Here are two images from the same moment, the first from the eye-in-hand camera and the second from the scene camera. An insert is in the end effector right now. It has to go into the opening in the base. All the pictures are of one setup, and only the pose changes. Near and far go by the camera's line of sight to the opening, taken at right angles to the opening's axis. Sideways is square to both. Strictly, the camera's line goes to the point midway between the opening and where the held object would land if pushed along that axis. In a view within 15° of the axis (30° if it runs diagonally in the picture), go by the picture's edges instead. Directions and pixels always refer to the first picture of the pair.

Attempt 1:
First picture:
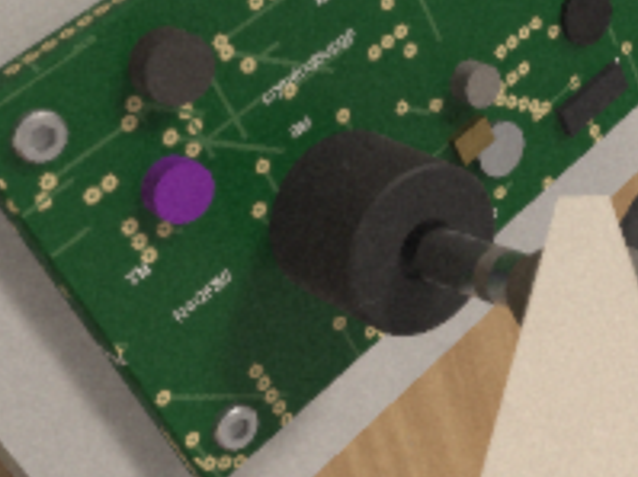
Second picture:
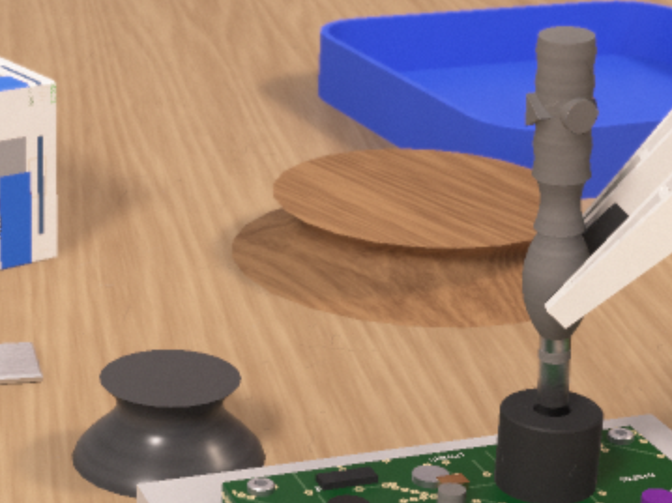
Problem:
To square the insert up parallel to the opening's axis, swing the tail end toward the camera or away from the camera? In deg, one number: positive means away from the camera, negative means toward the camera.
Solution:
0

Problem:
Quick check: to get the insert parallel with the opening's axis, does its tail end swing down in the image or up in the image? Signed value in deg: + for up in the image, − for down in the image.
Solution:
-5

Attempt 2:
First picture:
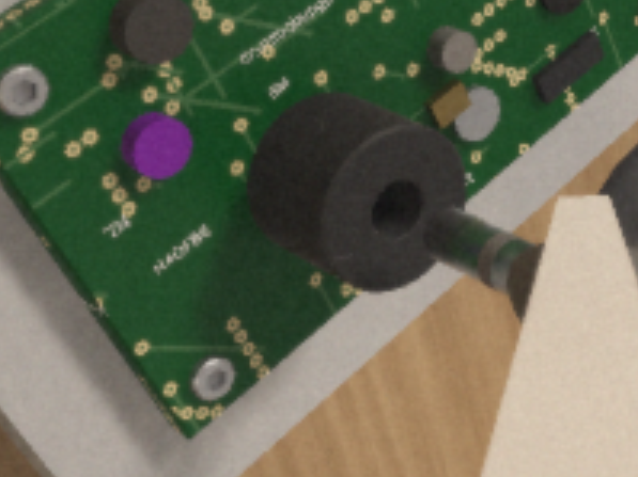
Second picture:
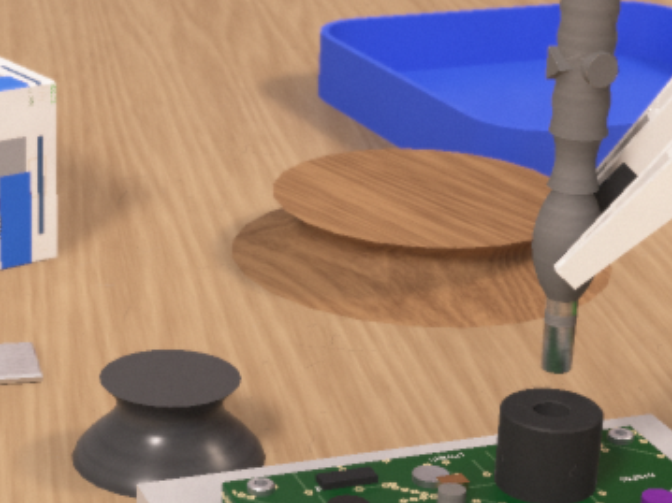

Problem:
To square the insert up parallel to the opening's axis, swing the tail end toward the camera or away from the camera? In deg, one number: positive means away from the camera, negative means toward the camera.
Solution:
0

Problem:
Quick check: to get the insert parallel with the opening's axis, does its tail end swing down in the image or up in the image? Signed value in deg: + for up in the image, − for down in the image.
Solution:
0

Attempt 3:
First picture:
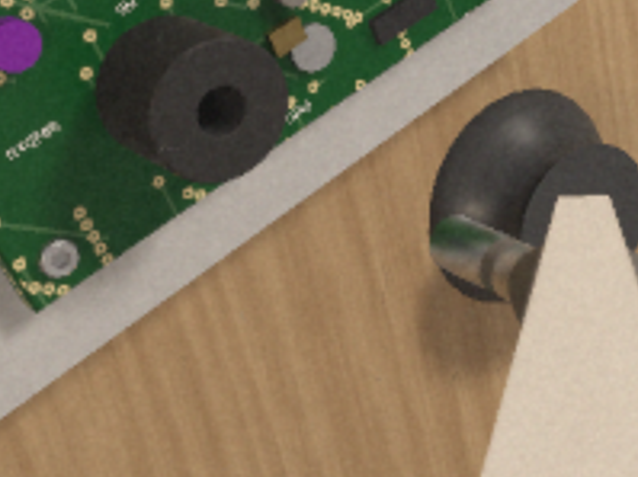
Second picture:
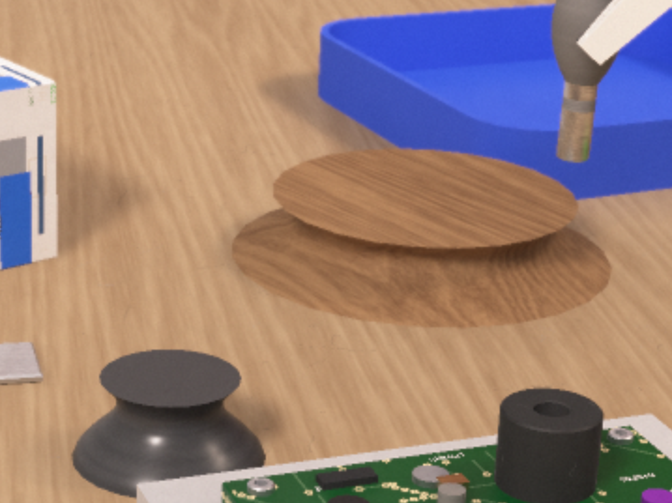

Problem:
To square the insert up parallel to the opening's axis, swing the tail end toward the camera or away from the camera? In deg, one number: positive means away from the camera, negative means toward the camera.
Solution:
+2

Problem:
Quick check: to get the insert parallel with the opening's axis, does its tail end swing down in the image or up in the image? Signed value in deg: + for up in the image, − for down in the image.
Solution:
-1

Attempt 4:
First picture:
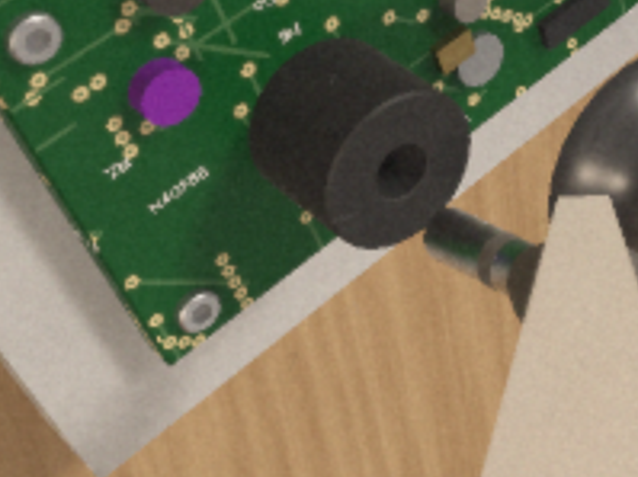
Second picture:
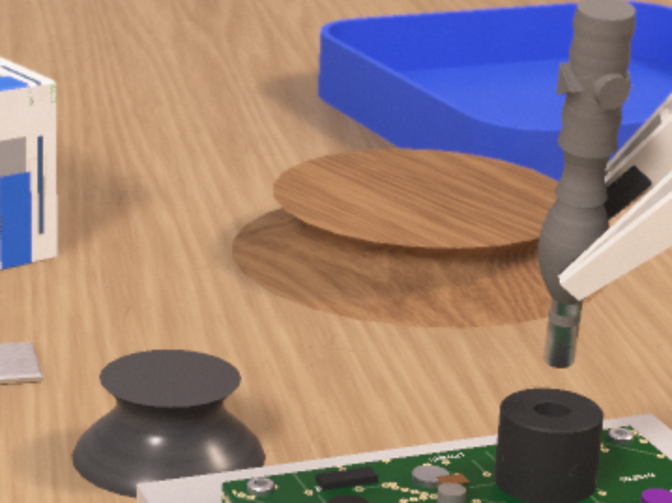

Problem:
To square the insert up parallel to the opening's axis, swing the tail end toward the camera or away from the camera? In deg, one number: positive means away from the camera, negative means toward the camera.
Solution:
+8

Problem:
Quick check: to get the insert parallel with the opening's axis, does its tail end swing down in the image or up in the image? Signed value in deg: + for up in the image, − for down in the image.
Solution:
-7

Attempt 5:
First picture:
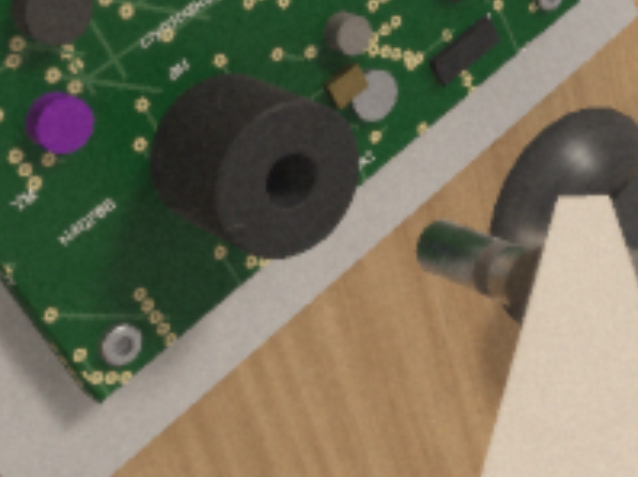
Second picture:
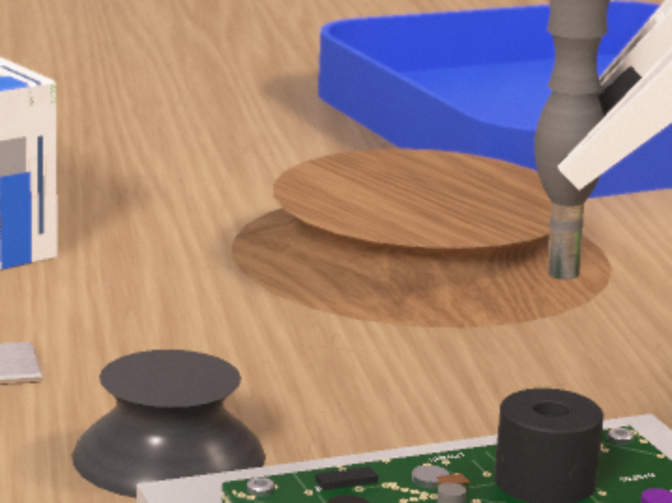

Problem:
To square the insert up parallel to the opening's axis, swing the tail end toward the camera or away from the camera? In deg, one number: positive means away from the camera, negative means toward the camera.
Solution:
-1

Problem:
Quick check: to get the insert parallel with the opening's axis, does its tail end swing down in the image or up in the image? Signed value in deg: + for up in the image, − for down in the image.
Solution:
-3

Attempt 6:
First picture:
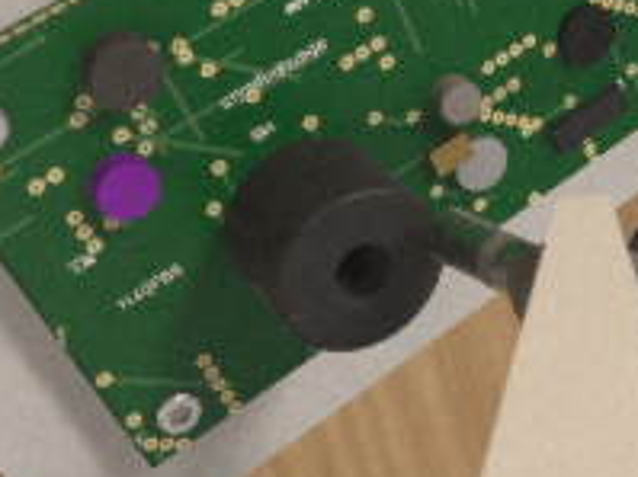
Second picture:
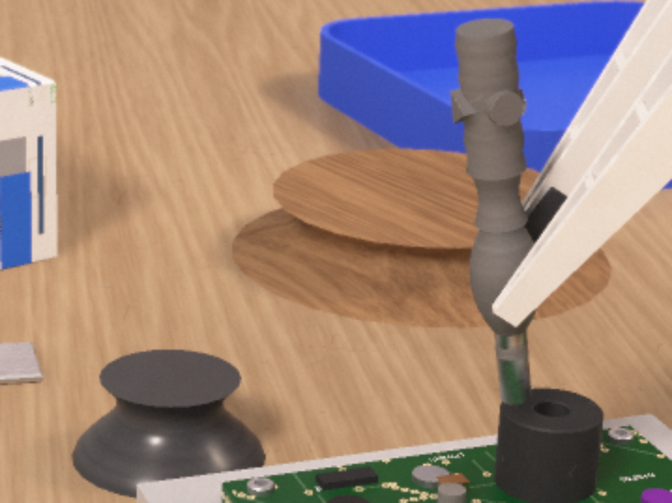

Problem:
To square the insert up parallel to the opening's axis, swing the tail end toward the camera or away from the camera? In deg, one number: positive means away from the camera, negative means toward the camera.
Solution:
-2

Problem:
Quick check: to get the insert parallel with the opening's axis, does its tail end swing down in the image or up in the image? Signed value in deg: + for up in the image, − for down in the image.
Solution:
-10
